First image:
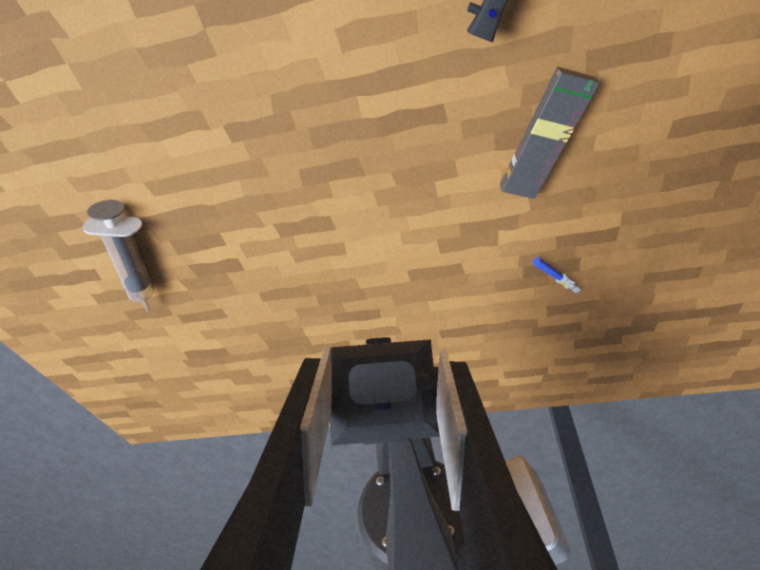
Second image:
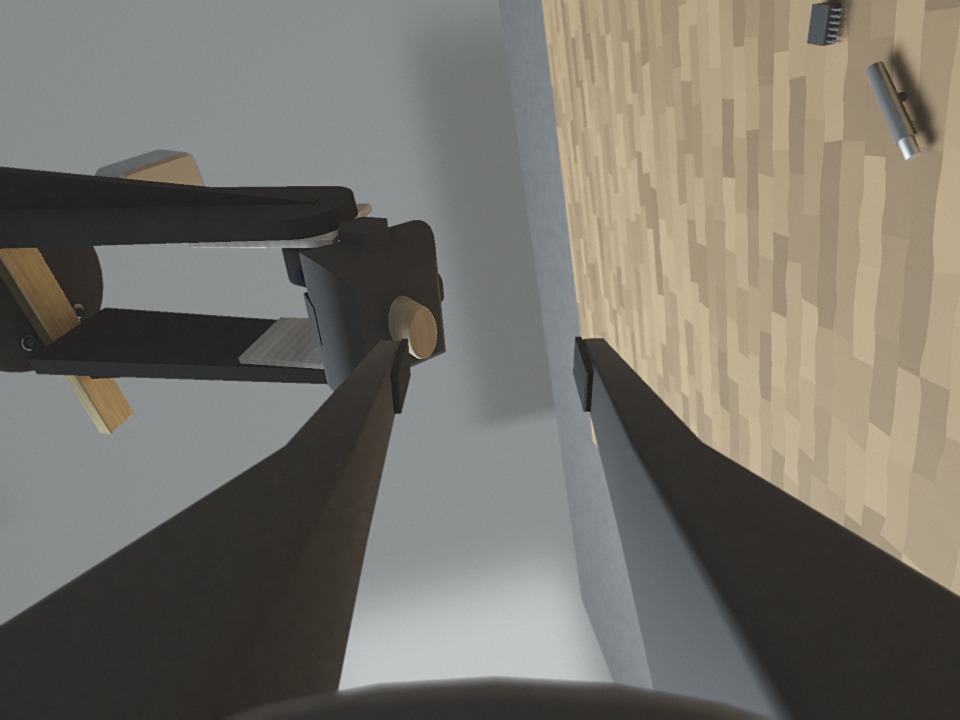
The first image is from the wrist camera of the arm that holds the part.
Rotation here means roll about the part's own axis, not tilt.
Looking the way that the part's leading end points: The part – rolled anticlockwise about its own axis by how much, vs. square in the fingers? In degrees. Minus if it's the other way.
6

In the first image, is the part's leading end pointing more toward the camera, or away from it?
away
